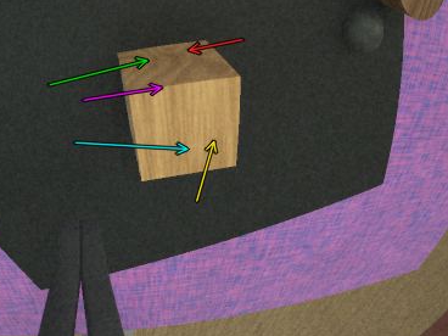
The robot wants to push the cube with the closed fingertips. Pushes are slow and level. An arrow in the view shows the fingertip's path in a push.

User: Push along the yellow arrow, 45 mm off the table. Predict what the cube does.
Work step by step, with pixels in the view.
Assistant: The push goes from (196, 201) to (213, 141).
In the view, it goes mostly up.
The center of mass is at (176, 106). Projected to the push's height, it's at (182, 118).
The push's line passes right of the center of mass.
Pushing up, right of the center of mass, turns it counterclockwise.
Answer: It slides, and turns counterclockwise by about 15° (seen from above).
